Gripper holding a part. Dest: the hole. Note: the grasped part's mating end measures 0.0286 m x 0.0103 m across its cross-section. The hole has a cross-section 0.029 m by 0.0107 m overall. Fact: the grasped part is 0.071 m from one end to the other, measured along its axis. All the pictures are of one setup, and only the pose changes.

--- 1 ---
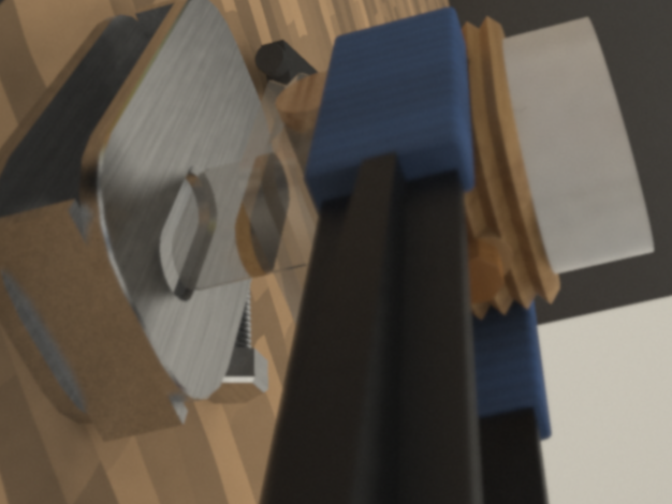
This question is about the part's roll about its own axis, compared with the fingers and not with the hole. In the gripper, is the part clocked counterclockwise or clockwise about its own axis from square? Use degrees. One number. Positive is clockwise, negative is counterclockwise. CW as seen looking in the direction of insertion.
0.0
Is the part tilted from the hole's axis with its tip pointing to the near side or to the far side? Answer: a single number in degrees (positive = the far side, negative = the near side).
0.0
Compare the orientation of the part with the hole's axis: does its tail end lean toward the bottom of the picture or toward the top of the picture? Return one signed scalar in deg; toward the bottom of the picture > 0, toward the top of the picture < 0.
0.0
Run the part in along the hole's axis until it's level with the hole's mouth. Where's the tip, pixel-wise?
(190, 229)
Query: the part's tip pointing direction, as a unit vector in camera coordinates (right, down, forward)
[-0.96, 0.24, 0.13]
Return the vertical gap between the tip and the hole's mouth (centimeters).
0.1

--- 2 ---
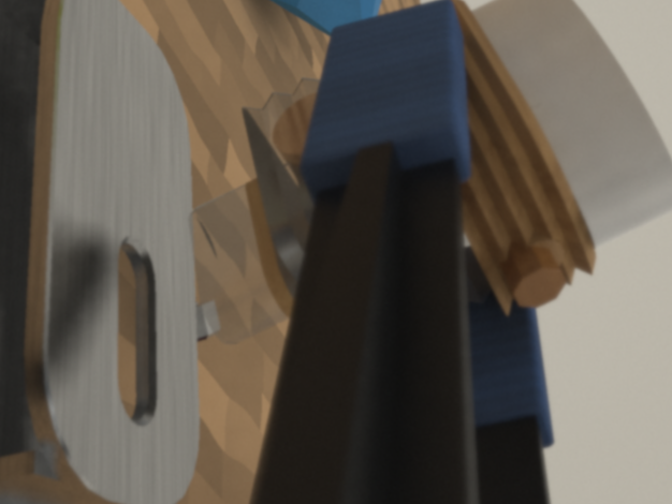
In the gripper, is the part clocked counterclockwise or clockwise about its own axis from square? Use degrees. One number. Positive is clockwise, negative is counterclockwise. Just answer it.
-13.0
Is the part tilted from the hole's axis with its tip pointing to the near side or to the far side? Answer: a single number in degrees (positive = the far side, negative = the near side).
-5.7
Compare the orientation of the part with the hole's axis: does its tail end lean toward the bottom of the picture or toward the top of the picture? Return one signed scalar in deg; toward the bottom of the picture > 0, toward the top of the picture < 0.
-12.5
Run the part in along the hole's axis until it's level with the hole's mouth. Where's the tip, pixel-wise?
(142, 291)
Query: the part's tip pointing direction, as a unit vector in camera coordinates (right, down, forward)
[-0.90, 0.44, 0.01]
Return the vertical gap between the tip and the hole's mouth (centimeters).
1.2
